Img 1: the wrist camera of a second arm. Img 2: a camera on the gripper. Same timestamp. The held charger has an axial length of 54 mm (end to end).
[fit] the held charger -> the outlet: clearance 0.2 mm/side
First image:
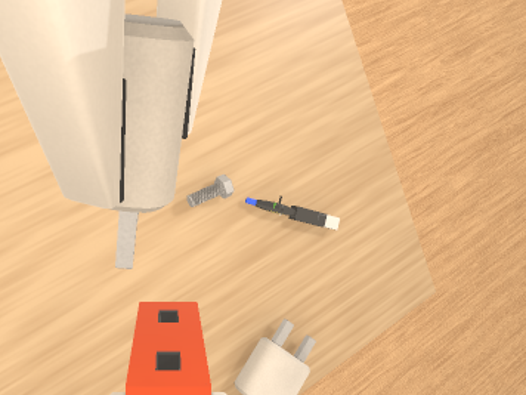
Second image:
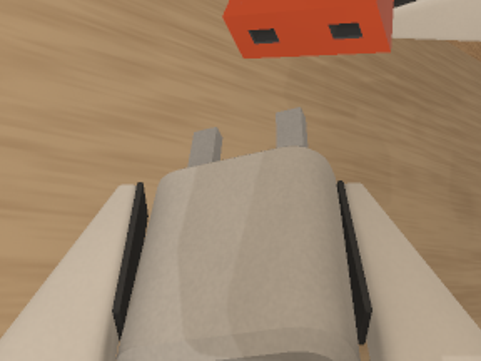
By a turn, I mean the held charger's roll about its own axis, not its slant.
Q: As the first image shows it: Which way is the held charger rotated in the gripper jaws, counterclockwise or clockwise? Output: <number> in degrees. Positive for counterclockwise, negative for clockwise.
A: +21
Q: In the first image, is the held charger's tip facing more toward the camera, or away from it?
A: away
